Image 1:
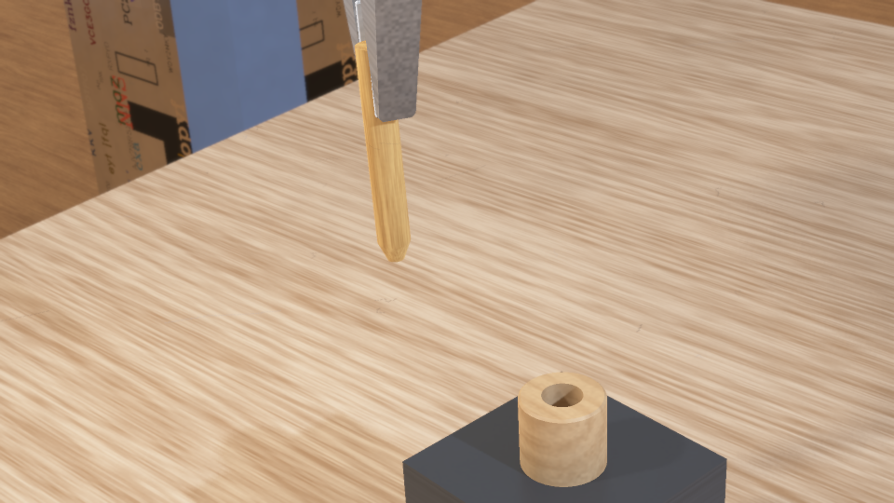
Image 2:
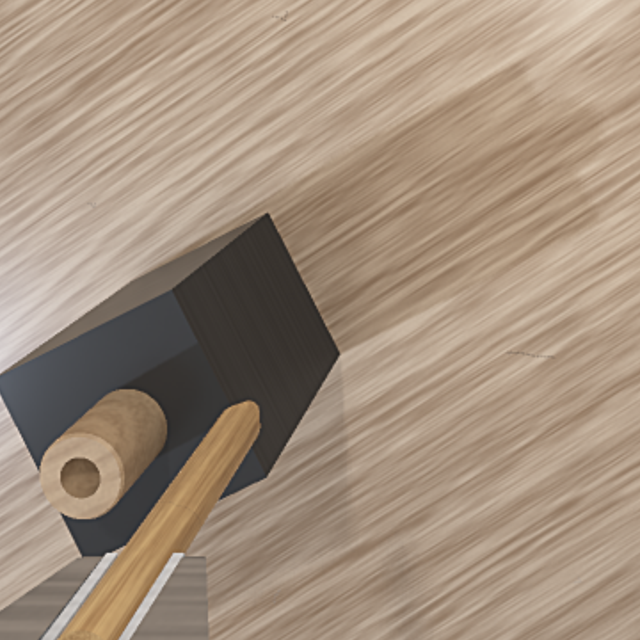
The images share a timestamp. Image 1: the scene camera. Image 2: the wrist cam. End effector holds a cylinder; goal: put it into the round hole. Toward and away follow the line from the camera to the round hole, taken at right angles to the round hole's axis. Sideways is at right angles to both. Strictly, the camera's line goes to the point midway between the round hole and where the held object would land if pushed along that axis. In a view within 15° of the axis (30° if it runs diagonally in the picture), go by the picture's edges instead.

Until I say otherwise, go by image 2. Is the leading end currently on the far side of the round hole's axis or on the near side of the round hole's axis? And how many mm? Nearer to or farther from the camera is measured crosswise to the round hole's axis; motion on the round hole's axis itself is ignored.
Near side, 34.4 mm
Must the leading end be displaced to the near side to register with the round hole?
No
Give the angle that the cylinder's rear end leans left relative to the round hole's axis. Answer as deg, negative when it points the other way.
-1
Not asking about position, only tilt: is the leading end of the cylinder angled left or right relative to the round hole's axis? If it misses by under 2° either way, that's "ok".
ok
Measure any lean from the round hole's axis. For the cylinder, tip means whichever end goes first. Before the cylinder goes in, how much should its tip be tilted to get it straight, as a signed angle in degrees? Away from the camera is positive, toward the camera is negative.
-3°
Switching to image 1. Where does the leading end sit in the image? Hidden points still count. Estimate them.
[396, 258]
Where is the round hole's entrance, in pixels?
[562, 395]
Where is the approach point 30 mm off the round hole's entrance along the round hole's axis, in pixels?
[559, 220]
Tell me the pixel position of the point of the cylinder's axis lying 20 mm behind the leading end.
[383, 146]
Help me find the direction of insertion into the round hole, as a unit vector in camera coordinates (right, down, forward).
[0.05, 0.88, 0.48]
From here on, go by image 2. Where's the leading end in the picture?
[249, 411]
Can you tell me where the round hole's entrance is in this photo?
[80, 477]
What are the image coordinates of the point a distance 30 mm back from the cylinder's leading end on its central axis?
[126, 594]
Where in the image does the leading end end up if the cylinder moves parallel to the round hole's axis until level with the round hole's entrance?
[280, 367]
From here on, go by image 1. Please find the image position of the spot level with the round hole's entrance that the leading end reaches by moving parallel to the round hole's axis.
[400, 314]
